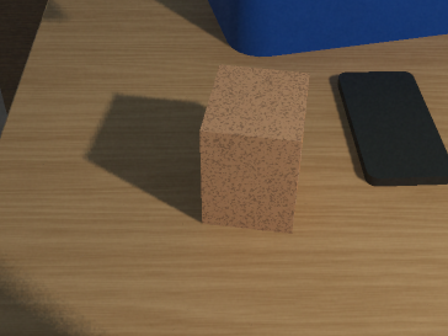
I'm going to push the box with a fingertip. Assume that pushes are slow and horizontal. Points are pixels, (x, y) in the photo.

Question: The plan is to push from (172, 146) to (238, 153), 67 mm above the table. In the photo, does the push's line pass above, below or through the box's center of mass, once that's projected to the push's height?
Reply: Below it

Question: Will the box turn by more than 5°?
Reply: Yes
